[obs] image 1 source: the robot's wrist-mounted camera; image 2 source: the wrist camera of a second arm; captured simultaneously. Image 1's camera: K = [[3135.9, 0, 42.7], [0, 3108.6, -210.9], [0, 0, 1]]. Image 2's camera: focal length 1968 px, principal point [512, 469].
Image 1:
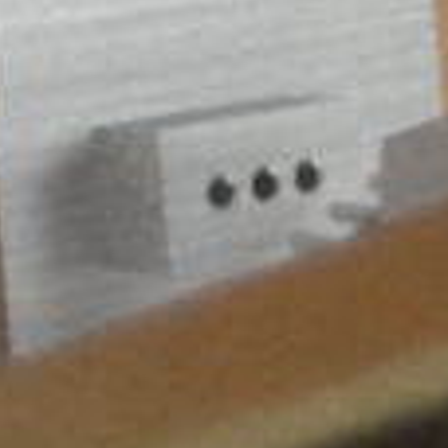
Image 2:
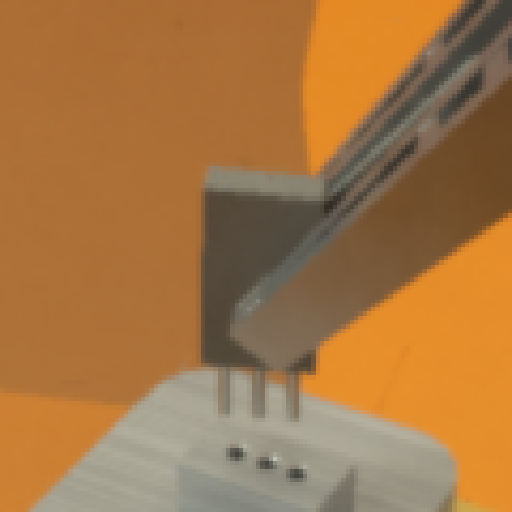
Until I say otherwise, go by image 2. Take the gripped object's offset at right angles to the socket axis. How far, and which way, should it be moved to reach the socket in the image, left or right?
1 mm right
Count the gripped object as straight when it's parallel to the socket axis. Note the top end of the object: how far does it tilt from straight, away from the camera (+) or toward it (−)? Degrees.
2°
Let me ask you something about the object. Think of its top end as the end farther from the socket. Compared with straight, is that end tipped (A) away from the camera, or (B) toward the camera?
A
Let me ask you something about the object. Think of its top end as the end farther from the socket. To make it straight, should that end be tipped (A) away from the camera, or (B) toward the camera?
B
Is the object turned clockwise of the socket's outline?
No.
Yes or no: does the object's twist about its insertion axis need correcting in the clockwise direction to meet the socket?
Yes
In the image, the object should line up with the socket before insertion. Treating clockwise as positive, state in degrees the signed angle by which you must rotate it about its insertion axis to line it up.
+22°
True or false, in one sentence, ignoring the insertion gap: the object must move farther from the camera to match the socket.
False, it must not move farther from the camera.
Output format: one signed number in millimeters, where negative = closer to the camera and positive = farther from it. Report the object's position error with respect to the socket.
3
